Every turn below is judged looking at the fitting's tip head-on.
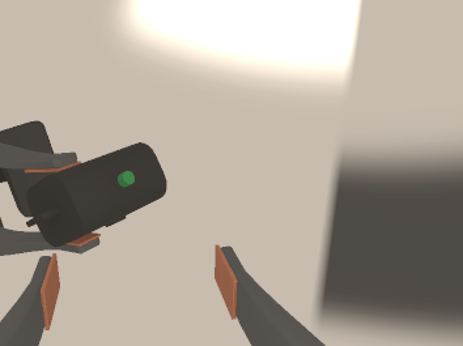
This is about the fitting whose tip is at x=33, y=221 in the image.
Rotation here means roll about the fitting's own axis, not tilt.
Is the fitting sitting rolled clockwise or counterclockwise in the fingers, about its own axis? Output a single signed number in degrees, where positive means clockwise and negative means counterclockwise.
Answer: -18

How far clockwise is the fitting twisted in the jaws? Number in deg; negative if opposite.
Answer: -18
